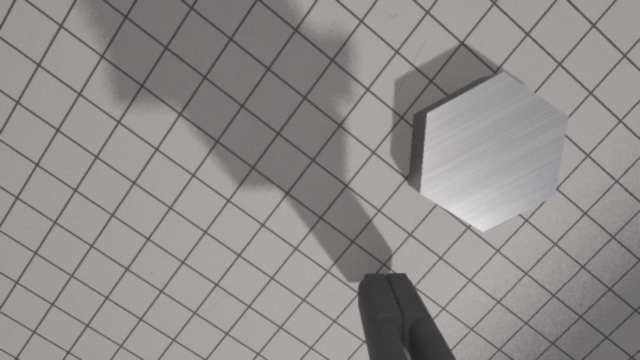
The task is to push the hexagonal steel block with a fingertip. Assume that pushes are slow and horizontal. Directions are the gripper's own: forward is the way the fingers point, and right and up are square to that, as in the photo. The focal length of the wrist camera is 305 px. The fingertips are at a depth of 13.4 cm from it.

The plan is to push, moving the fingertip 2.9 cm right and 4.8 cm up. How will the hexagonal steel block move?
It slides along with almost no turn.

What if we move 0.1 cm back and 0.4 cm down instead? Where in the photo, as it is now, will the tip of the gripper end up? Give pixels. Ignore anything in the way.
[385, 303]

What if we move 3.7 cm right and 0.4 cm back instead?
[472, 297]

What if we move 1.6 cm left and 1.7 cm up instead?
[348, 259]
